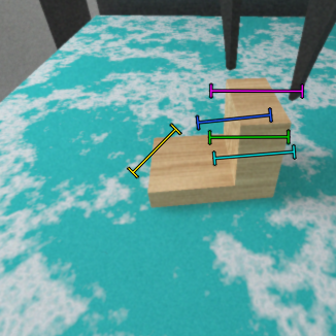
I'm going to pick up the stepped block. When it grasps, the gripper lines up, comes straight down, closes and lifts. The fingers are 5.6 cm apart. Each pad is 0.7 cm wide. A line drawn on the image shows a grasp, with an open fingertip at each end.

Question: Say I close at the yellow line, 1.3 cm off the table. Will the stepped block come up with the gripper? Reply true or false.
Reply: false
